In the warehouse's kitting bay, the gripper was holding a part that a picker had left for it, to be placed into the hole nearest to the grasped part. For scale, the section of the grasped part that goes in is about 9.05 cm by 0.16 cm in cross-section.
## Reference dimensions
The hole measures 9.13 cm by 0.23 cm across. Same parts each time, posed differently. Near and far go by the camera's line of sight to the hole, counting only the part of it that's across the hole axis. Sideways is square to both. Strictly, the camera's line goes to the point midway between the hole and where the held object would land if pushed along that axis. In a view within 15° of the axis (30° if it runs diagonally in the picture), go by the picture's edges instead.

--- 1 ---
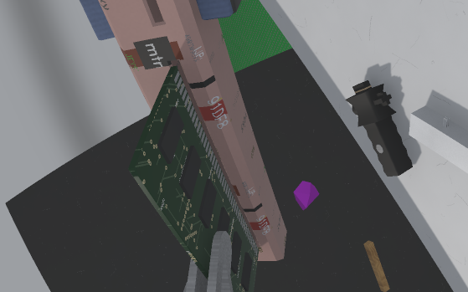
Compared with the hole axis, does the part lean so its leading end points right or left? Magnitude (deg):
0 deg
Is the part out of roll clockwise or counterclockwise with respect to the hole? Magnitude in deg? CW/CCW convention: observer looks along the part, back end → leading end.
0 deg
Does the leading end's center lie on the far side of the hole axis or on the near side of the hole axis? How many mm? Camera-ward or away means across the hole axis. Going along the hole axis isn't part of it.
0 mm
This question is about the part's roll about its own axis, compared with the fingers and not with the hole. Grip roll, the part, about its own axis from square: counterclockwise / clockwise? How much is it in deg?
2 deg counterclockwise

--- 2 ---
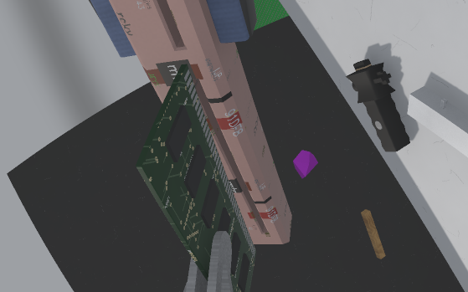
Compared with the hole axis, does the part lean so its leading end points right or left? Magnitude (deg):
3 deg right
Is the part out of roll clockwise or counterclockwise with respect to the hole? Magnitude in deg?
1 deg clockwise
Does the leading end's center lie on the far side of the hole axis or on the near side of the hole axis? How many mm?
10 mm to the near side
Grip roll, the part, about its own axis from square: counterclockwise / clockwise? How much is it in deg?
0 deg

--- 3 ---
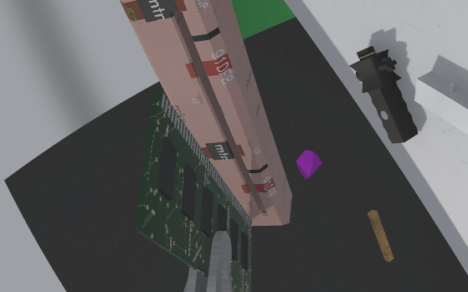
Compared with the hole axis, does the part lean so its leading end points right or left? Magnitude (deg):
8 deg left
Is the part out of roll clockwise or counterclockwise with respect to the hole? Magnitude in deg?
2 deg clockwise
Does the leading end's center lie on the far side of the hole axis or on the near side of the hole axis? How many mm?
8 mm to the far side
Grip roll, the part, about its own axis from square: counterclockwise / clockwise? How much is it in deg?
0 deg

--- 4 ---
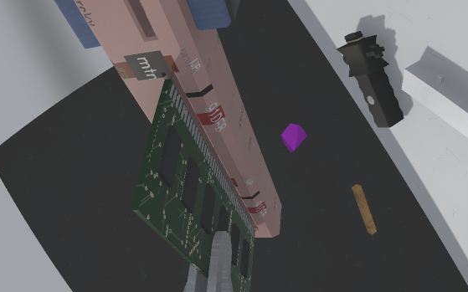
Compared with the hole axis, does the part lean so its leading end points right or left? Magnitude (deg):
0 deg
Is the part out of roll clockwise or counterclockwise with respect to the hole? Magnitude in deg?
0 deg
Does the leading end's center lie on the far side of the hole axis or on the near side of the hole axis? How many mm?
0 mm
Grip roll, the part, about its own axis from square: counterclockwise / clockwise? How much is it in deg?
0 deg

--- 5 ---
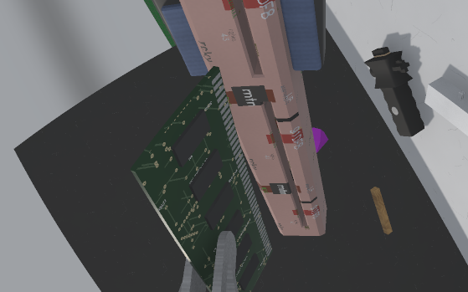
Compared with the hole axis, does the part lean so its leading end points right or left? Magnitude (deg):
21 deg right
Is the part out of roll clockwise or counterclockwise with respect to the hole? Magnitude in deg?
0 deg
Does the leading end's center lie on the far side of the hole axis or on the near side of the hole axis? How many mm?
23 mm to the near side
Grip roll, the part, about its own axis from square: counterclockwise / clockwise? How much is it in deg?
2 deg clockwise

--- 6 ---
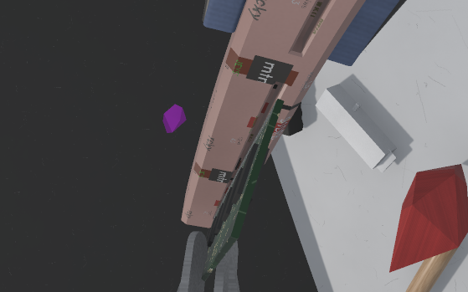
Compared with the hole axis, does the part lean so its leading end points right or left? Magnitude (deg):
10 deg right
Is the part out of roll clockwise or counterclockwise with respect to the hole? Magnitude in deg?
1 deg clockwise
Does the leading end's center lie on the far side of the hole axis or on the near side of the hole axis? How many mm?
8 mm to the near side
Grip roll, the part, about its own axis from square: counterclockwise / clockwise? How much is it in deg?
27 deg clockwise

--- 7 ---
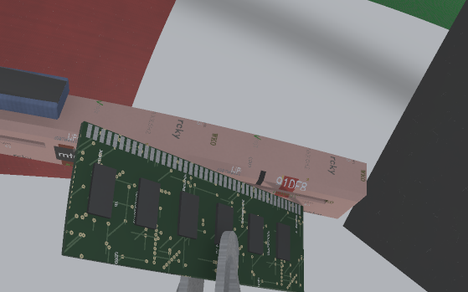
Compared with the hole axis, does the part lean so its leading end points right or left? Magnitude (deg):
5 deg left
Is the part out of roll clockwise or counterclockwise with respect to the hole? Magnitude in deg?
32 deg clockwise
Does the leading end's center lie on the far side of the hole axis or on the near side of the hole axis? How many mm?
16 mm to the near side
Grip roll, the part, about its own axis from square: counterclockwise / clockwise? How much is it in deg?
29 deg counterclockwise
